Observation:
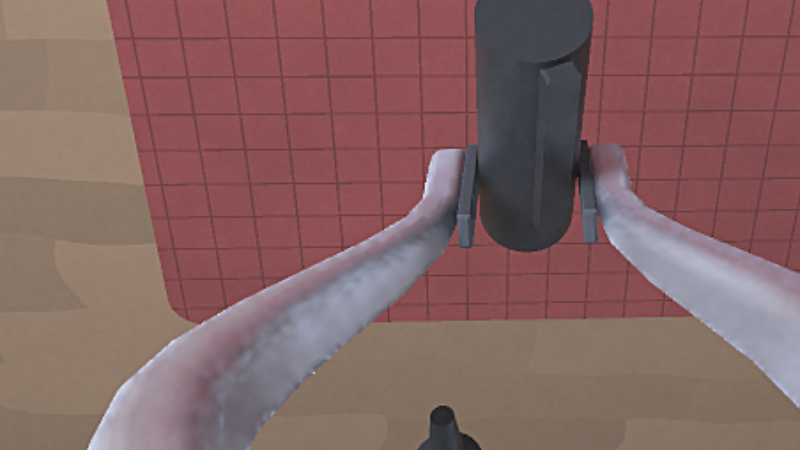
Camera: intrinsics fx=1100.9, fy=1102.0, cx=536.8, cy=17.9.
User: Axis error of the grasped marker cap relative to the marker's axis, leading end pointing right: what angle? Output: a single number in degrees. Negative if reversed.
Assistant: -2
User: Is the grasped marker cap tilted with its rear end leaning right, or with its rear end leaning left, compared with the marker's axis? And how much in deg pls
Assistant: Right, 2 deg
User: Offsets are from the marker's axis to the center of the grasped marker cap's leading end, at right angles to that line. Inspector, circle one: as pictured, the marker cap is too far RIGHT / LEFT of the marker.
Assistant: Right
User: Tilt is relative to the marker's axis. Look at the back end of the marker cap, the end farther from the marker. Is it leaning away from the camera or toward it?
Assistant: Toward it
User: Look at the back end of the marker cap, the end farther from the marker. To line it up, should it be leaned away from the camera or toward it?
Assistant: Away
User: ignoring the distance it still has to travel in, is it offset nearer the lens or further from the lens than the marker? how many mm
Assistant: further from the lens, 35.9 mm
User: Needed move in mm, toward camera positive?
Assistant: 35.9 mm
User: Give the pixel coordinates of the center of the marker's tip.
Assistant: (442, 415)
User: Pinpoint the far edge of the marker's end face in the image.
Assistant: (441, 405)
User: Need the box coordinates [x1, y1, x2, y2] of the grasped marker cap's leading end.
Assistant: [479, 170, 572, 252]
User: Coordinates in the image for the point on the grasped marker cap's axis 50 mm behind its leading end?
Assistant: (533, 17)
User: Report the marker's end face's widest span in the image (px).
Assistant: 25 px
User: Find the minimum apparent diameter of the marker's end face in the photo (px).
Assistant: 20 px
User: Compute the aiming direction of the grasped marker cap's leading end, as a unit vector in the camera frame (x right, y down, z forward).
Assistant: [-0.03, 0.63, 0.78]
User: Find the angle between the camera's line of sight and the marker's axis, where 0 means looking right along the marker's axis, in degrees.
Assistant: 38 deg
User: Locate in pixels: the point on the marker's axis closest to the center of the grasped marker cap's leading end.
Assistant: (440, 403)
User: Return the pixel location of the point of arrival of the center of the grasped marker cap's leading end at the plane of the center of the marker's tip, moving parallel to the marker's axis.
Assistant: (526, 221)
